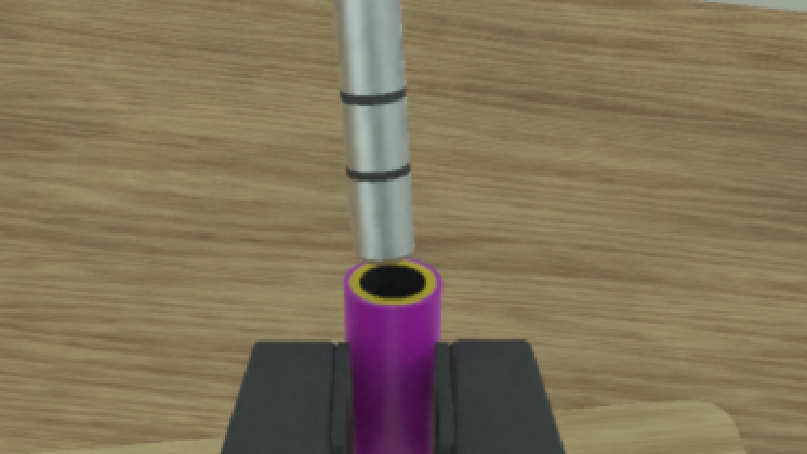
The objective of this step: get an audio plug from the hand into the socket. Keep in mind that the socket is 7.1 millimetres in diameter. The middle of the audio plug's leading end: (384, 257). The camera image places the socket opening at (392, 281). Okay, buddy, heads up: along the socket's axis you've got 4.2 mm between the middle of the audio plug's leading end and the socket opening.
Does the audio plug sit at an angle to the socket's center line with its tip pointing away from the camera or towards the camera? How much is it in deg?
10 degrees towards
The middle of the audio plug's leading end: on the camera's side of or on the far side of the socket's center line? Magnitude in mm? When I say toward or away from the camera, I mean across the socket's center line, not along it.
2.2 mm to the camera's side
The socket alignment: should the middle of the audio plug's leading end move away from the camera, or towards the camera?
away
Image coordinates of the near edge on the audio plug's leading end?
(384, 265)
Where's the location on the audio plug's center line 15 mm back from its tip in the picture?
(374, 112)
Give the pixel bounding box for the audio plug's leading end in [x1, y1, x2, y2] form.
[362, 250, 406, 265]
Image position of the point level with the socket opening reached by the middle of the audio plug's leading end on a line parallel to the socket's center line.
(384, 292)
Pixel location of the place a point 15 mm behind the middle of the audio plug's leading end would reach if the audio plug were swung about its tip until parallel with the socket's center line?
(384, 121)
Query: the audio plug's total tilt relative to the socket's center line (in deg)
11
